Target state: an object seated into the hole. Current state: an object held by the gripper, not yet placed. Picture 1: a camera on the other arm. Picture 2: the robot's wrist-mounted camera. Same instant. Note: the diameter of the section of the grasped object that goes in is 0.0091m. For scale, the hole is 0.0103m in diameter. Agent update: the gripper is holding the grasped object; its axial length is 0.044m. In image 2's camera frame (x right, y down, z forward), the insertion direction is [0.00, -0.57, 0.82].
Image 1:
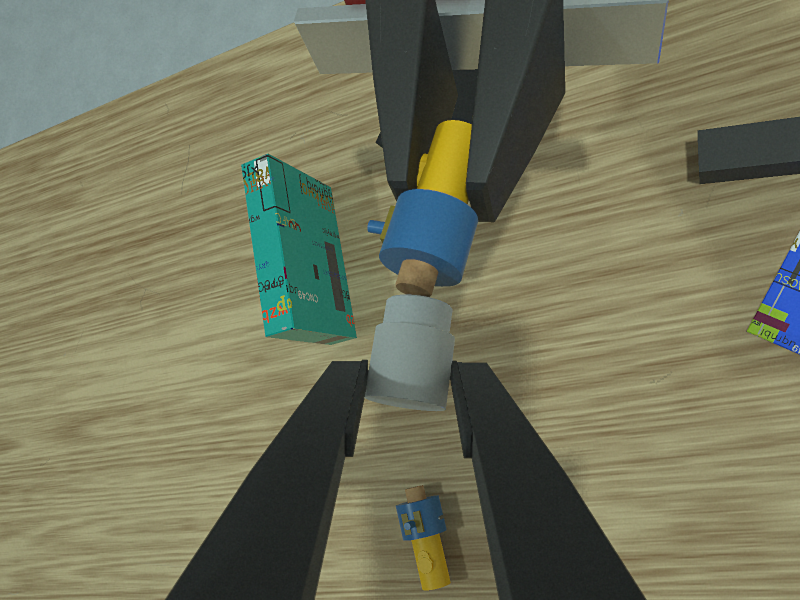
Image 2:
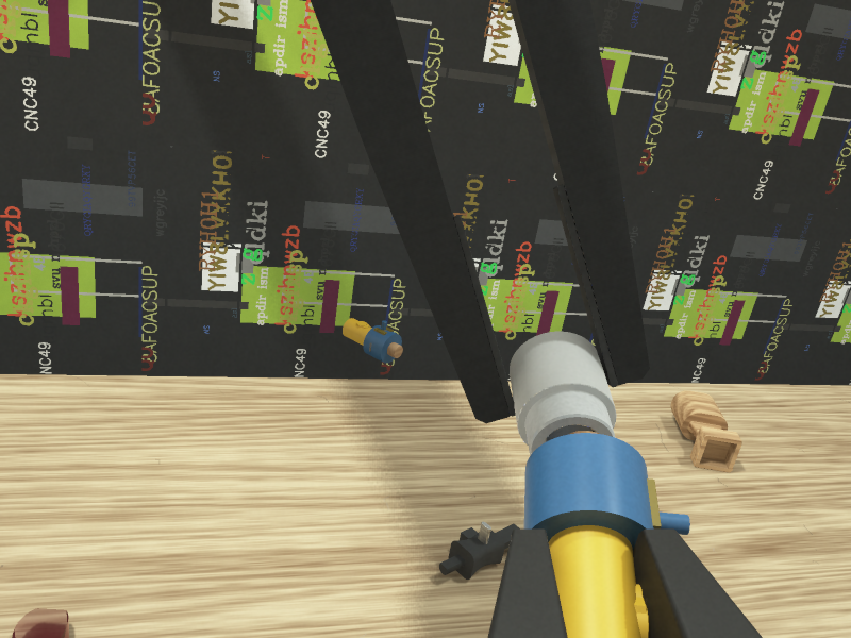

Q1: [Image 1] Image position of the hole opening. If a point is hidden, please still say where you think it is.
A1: (419, 304)
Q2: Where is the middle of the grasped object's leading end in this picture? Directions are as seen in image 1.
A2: (413, 290)
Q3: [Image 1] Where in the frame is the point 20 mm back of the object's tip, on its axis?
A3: (435, 217)
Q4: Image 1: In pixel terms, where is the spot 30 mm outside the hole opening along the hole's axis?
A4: (436, 190)
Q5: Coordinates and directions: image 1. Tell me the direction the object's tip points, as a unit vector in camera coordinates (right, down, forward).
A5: [-0.28, 0.91, -0.31]
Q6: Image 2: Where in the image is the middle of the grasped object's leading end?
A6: (583, 446)
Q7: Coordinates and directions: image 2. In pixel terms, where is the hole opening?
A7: (572, 447)
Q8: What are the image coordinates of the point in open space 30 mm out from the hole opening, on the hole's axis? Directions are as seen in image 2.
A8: (603, 585)
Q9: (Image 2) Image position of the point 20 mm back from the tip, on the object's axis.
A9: (588, 541)
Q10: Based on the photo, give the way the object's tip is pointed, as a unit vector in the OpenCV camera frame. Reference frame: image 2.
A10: [0.12, -0.64, 0.76]
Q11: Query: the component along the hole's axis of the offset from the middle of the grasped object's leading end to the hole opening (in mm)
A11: 2.4 mm
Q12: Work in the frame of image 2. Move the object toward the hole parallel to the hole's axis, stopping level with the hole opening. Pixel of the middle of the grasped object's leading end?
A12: (581, 437)
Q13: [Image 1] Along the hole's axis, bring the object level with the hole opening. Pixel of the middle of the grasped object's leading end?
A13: (411, 300)
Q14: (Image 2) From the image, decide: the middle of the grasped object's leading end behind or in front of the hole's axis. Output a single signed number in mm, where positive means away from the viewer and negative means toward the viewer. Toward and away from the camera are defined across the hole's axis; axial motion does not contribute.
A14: -2.1
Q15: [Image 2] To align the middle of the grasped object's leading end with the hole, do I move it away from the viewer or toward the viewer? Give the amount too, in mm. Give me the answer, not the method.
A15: away, 2.1 mm
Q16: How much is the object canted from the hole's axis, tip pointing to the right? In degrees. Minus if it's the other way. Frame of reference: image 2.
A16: 8
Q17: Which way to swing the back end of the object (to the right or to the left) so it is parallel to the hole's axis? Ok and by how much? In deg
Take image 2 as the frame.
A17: right, 8°
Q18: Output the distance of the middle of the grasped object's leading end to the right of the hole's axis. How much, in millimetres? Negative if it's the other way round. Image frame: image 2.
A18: 2.0
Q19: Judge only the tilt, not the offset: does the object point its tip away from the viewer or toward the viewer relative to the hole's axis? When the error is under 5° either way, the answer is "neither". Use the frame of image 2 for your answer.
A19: neither
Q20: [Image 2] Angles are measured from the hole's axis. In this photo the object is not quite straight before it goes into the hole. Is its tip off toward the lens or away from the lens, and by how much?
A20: Toward the lens, 3°
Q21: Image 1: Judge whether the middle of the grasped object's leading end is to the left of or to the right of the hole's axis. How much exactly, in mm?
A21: left, 2.0 mm
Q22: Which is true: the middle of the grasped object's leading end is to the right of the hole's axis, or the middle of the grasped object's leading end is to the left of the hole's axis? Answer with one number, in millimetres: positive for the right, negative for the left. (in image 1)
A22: -2.0
